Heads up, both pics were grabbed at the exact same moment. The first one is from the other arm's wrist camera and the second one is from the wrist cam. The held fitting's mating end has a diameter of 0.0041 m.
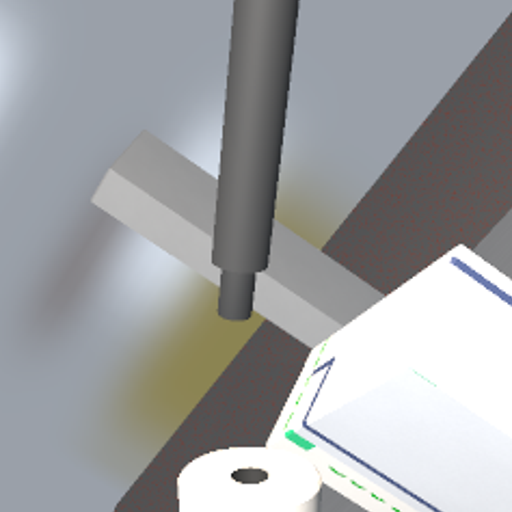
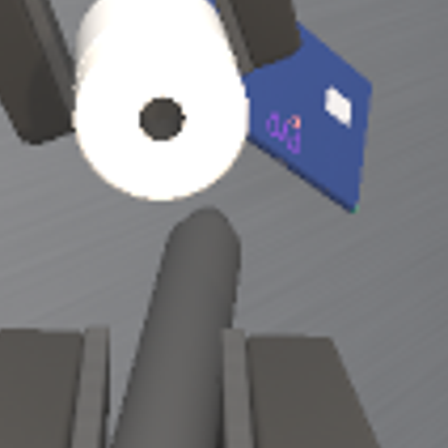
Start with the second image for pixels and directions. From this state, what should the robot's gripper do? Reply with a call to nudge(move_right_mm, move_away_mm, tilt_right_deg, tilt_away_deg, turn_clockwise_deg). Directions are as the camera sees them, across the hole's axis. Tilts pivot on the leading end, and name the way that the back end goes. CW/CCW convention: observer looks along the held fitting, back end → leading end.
nudge(-2.5, -4.3, 7, 6, 0)
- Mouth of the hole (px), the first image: [249, 475]
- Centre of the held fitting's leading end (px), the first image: [234, 314]
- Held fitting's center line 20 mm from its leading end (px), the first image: [251, 145]
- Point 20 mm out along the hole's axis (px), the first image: [249, 317]
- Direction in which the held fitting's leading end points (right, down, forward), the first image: [-0.10, 0.89, 0.45]
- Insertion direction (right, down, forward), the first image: [0.00, 0.94, 0.34]
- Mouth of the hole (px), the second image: [161, 119]
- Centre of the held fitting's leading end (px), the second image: [208, 228]
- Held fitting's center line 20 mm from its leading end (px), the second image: [192, 308]
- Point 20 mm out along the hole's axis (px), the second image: [173, 192]
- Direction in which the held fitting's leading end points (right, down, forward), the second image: [0.08, -0.17, 0.98]
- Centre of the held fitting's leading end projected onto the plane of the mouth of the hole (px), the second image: [193, 155]
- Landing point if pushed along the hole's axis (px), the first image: [236, 459]
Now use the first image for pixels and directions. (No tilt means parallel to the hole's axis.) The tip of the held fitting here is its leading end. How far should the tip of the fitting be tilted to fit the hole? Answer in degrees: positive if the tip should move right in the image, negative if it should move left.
+6°
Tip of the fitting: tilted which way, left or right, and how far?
6° to the left
